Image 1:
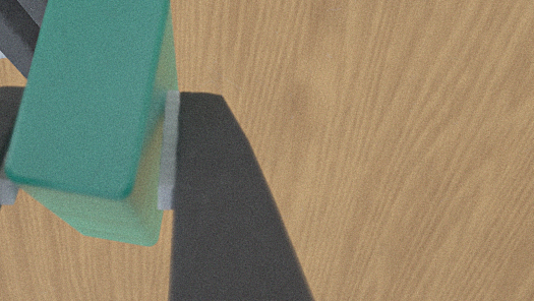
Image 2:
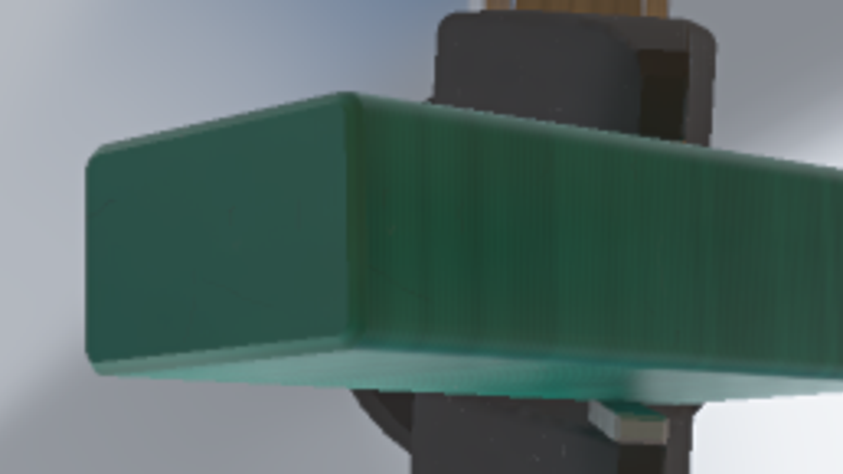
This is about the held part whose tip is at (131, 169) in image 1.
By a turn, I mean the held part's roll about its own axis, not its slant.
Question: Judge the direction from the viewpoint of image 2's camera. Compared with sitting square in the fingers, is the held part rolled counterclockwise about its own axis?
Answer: Yes
